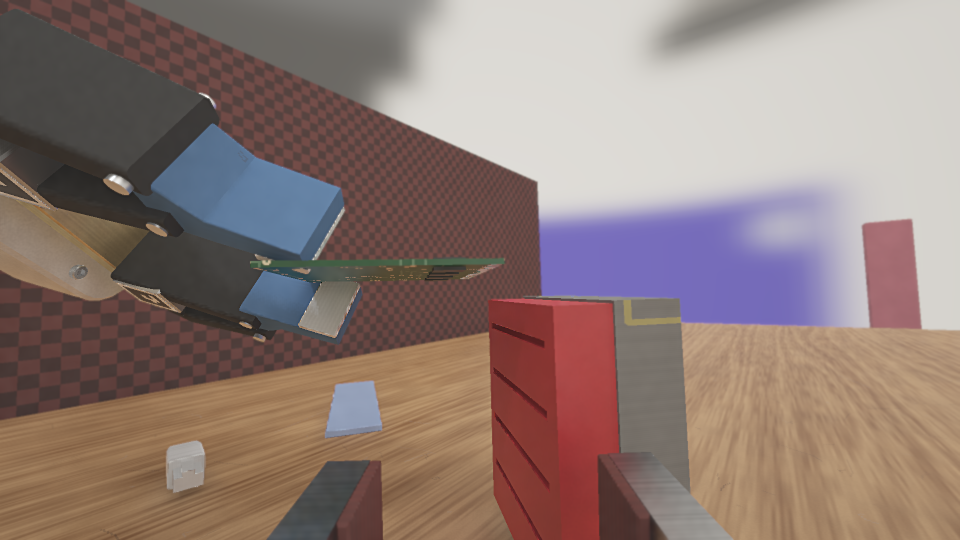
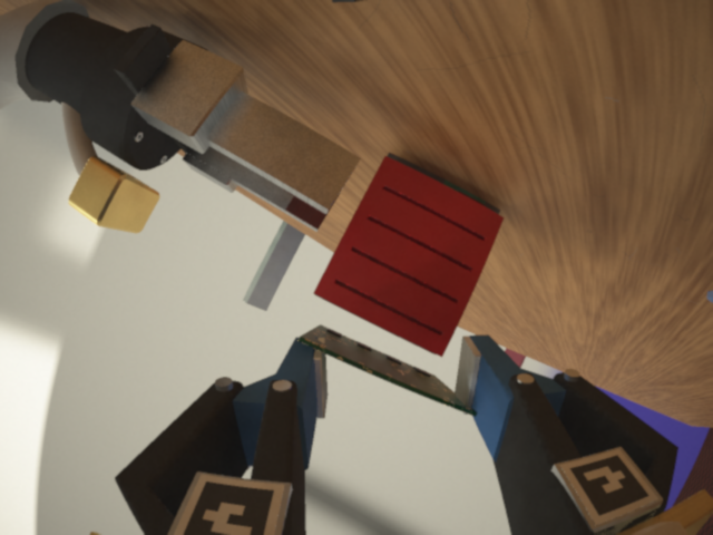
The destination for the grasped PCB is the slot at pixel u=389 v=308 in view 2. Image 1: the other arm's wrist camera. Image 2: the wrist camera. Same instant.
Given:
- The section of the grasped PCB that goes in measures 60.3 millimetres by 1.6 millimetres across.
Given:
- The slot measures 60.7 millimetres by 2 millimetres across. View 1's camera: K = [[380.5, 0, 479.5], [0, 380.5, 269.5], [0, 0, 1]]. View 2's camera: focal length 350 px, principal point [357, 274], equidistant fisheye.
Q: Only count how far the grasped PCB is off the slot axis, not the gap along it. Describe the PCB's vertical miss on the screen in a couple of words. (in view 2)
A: Too far down

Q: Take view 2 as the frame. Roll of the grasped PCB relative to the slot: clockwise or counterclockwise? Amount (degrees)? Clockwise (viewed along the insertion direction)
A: Counterclockwise, 2 deg

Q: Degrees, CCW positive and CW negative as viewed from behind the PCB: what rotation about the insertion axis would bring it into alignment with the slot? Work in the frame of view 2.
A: -2°

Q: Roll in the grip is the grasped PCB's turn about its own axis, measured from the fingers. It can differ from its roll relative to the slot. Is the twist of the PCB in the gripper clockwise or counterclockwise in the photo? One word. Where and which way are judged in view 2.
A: clockwise

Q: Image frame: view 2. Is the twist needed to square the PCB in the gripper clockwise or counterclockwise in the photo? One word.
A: counterclockwise
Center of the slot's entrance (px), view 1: [511, 332]
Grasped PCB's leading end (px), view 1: [482, 271]
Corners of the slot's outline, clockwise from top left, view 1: [492, 323], [543, 340], [543, 348], [492, 327]
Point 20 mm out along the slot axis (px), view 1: [453, 335]
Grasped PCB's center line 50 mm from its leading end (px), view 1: [331, 273]
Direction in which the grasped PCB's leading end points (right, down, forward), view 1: [0.98, -0.02, 0.20]
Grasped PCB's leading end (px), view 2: [377, 352]
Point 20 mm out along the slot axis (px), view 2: [394, 308]
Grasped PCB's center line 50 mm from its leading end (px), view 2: [387, 372]
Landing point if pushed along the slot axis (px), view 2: [376, 349]
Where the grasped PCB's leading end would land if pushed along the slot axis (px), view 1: [507, 270]
